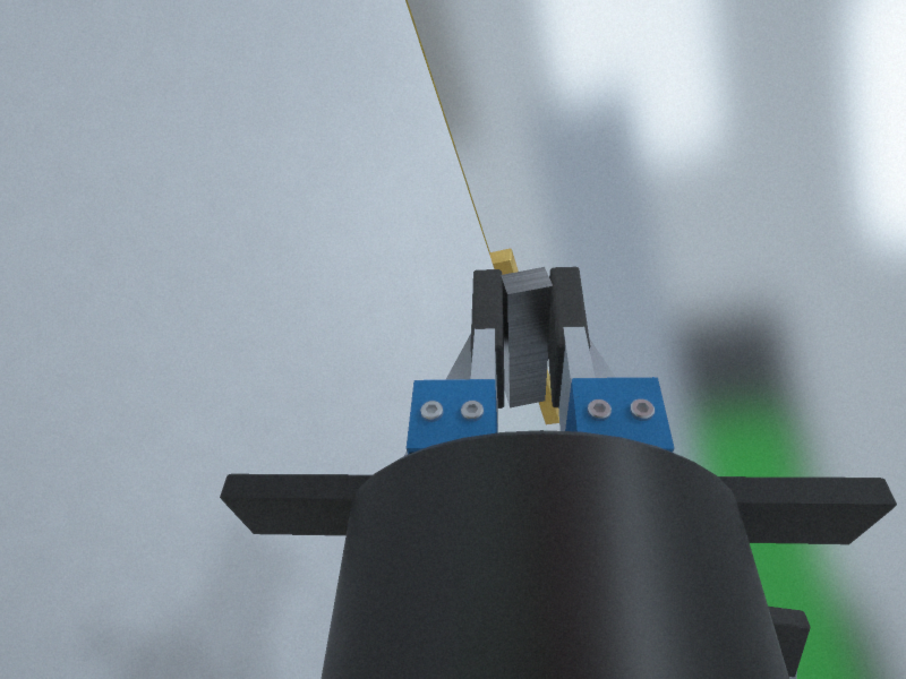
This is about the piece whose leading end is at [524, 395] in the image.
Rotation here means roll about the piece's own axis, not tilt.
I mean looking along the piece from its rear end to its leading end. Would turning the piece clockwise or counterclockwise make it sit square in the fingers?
clockwise
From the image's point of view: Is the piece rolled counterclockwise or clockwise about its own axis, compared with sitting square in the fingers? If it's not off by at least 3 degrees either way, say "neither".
counterclockwise
